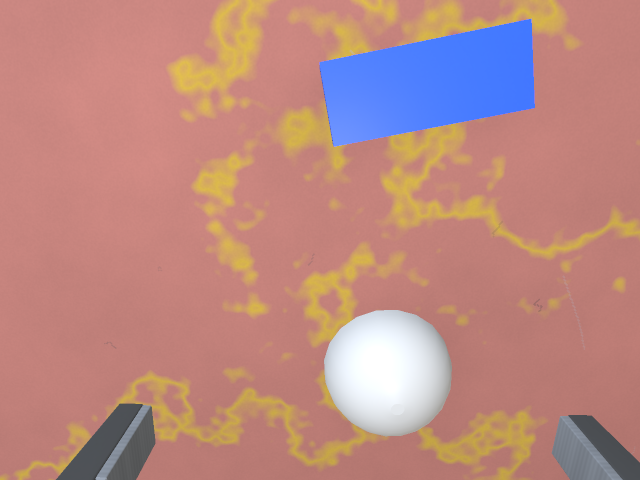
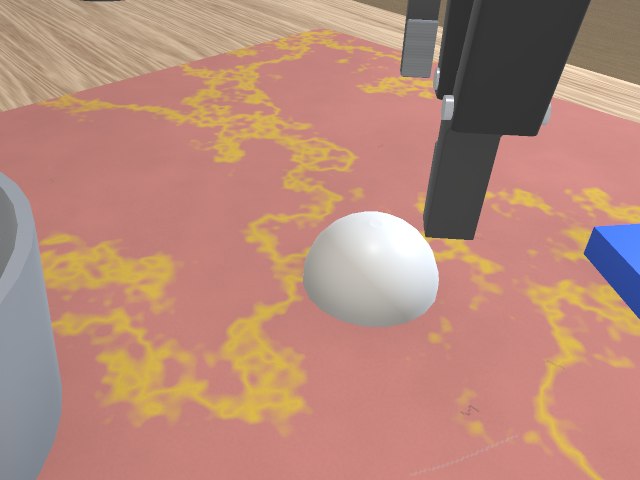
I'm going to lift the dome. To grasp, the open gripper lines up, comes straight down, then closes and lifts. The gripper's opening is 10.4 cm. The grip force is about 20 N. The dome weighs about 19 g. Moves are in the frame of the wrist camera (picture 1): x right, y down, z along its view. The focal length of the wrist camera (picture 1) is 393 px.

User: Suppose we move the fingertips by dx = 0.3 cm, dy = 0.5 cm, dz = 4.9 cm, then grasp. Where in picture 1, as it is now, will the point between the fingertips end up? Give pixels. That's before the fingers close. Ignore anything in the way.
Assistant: (351, 380)

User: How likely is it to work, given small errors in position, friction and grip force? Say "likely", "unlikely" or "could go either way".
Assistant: likely

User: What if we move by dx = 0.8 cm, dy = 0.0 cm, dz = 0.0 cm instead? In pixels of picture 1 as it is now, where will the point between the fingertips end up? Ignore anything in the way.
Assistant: (386, 428)

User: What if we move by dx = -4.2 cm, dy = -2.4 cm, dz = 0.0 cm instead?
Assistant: (191, 336)

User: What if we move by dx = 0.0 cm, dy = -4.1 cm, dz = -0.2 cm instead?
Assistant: (354, 271)

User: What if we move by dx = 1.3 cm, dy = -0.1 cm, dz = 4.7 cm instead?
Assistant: (377, 368)
